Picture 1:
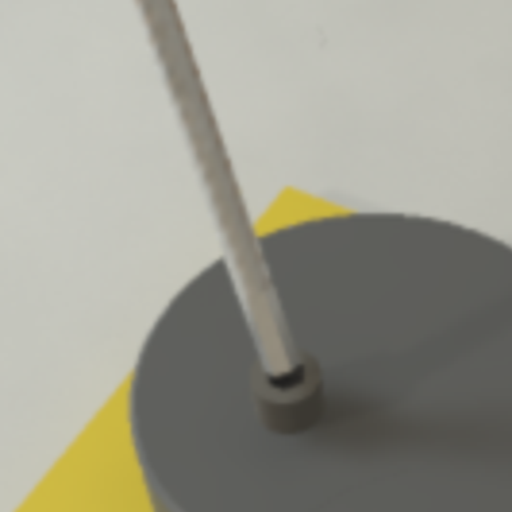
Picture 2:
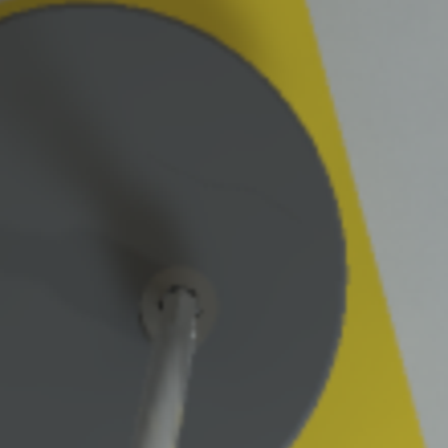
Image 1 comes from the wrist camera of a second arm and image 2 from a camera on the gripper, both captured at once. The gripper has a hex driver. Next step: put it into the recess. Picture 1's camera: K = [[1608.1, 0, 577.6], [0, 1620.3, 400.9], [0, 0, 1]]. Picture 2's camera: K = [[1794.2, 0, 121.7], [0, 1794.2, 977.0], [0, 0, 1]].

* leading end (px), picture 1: (283, 368)
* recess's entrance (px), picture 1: (285, 374)
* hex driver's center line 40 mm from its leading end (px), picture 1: (161, 22)
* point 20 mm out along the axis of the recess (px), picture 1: (266, 253)
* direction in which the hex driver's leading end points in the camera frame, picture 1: [0.23, 0.87, 0.44]
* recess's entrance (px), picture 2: (179, 307)
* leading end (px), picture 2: (180, 307)
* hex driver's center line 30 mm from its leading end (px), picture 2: (157, 427)
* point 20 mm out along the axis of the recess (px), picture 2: (193, 273)
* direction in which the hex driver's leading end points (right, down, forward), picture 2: [0.09, -0.65, 0.75]
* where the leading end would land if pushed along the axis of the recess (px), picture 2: (179, 308)
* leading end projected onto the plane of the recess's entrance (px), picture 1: (284, 374)
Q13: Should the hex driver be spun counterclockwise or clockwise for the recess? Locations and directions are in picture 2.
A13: Counterclockwise
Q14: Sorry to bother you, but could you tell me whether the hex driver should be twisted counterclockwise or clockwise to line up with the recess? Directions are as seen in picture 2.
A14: Counterclockwise
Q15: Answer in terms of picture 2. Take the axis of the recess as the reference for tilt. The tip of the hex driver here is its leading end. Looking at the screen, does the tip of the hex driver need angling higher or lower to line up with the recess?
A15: Lower
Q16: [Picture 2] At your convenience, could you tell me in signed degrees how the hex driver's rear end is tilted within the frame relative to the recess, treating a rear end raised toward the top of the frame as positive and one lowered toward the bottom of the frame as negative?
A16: -29°
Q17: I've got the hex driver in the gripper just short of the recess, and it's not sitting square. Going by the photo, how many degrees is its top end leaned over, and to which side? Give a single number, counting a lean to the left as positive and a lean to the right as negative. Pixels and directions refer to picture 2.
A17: 7°
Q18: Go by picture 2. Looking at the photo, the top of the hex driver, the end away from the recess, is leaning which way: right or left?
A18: left
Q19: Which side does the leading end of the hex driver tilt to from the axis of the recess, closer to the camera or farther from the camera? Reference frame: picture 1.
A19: closer
